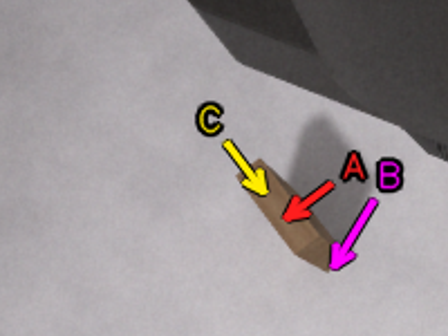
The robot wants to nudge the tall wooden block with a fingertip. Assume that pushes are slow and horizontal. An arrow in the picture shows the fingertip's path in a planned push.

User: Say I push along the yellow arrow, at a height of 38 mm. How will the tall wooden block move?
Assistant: It slides along with almost no turn.
